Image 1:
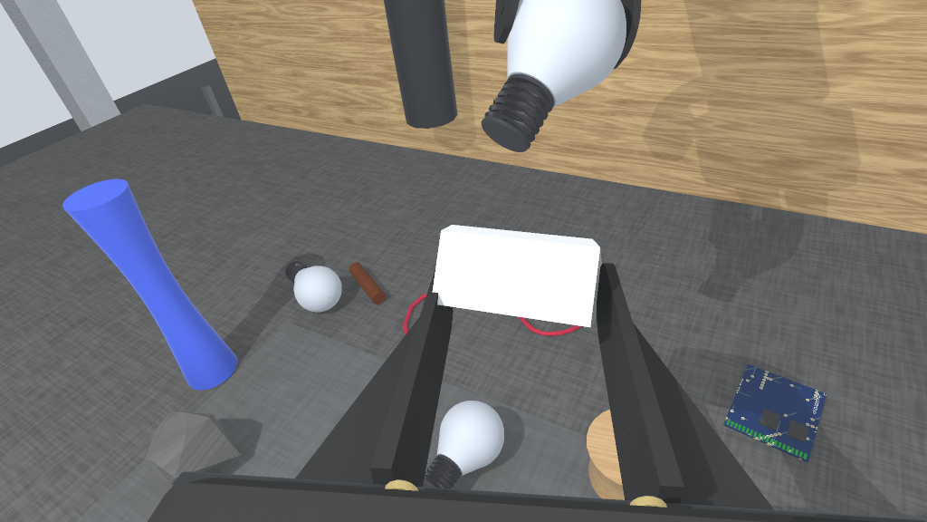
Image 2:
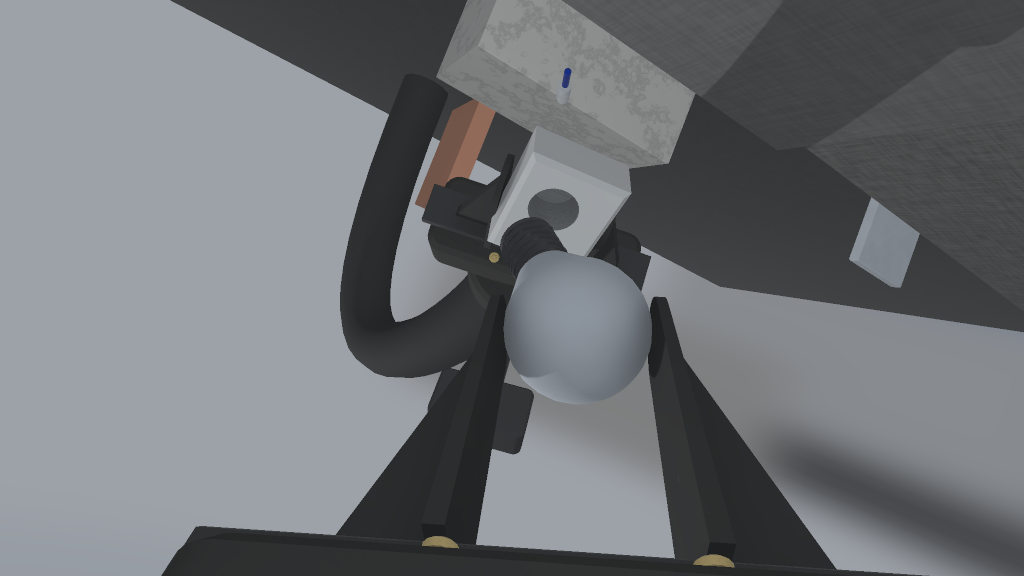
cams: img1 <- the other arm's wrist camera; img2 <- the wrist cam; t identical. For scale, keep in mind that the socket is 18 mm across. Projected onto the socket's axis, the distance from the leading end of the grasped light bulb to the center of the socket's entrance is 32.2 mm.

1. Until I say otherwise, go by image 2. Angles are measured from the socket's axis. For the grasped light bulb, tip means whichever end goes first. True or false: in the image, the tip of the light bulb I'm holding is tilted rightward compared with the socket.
False

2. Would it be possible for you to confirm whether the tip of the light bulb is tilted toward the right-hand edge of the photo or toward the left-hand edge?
It is tilted toward the left-hand edge.

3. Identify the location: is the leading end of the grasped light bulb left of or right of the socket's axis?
left

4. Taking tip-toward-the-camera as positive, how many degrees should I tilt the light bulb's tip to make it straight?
3 degrees

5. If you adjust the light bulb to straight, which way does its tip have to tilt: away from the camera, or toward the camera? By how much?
Toward the camera, 3 degrees

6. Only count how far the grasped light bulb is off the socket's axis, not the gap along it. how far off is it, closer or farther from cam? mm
closer, 12 mm

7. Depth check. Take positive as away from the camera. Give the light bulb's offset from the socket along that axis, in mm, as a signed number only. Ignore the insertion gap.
-12
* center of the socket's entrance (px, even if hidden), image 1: x=523, y=242
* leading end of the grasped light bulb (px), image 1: x=503, y=136
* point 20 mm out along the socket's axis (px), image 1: x=532, y=171
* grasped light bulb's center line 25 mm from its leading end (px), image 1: x=544, y=70
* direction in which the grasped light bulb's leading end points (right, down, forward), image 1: [-0.51, 0.85, -0.13]
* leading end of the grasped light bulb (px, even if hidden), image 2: x=526, y=239
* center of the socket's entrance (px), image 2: x=553, y=210
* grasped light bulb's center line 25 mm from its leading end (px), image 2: x=557, y=294
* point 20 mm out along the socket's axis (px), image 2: x=550, y=246
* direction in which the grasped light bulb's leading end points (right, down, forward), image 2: [-0.31, -0.64, 0.70]
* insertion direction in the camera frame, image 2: [0.09, -0.69, 0.72]
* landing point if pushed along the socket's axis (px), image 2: x=533, y=179
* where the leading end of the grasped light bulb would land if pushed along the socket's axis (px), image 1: x=489, y=242

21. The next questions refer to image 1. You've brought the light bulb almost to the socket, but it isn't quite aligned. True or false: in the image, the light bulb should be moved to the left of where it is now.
False
